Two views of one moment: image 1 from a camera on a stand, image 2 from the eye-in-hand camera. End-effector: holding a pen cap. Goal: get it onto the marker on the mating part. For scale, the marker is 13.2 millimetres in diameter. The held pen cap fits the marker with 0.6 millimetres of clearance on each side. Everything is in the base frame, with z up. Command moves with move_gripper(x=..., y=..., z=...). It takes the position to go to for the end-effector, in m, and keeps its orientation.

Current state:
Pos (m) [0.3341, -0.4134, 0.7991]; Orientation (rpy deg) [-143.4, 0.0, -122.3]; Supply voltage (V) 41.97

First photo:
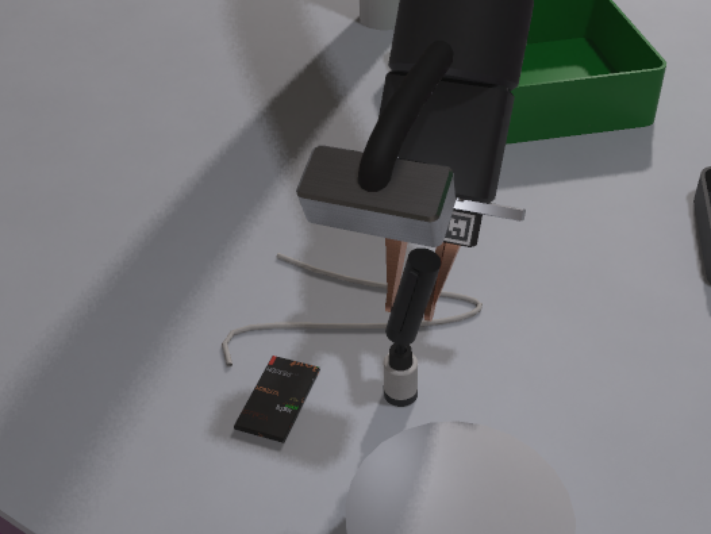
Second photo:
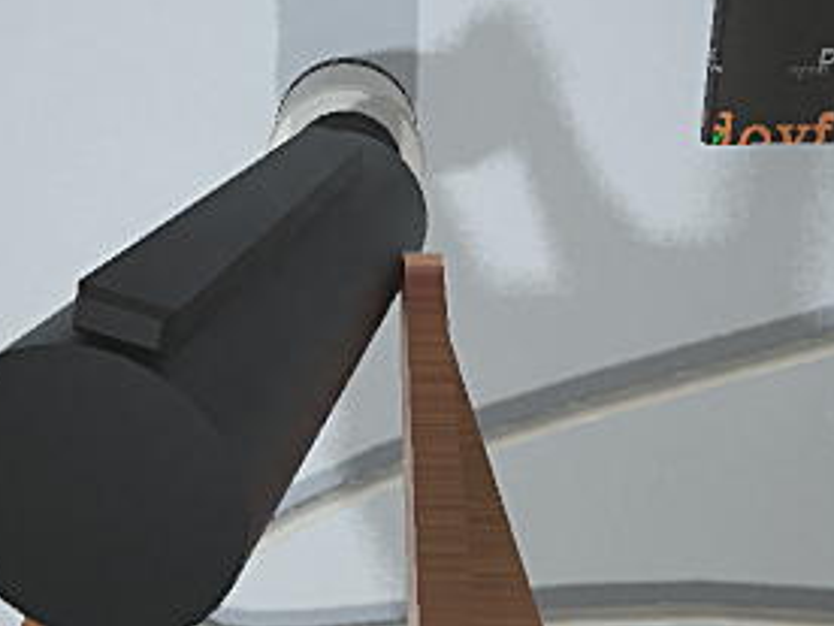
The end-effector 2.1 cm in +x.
move_gripper(x=0.3551, y=-0.4134, z=0.7991)
